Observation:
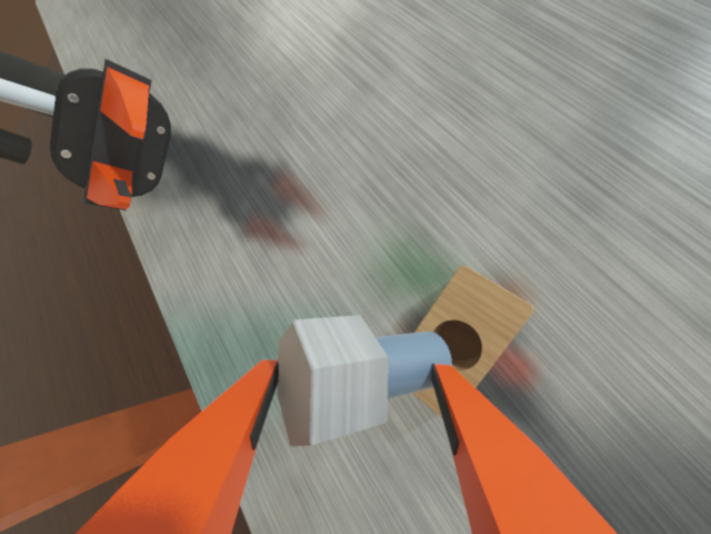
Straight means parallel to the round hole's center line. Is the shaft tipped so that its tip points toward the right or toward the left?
Its tip points toward the right.

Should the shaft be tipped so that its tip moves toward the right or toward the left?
Its tip should move toward the left.

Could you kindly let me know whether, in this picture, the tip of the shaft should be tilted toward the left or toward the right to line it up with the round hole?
The tip should be tilted toward the left.

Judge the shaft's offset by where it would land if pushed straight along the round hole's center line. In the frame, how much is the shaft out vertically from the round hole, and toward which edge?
2.8 mm, toward the bottom edge

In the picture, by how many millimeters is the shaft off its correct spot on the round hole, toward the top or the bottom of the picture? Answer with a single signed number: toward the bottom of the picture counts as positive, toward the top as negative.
+2.8 mm

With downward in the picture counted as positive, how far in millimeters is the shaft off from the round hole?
+2.8 mm

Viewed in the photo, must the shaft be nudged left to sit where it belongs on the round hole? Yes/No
No

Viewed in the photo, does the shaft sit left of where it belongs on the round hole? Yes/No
Yes
